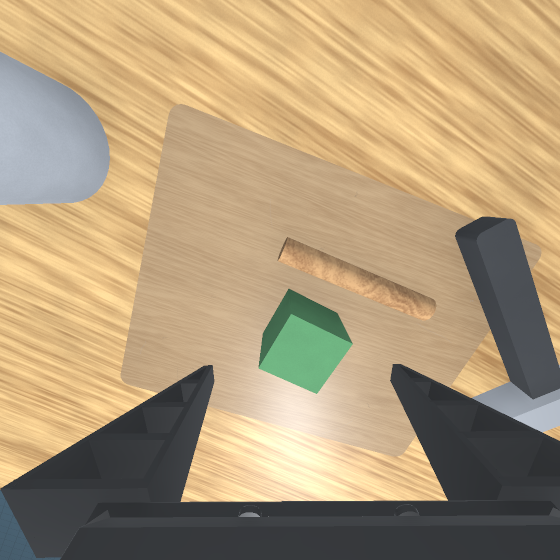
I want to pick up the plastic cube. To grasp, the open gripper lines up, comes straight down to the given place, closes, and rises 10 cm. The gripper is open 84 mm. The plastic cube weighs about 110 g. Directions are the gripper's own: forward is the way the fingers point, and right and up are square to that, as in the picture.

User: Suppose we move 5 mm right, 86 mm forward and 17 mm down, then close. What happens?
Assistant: It's held firmly, and lifts cleanly.
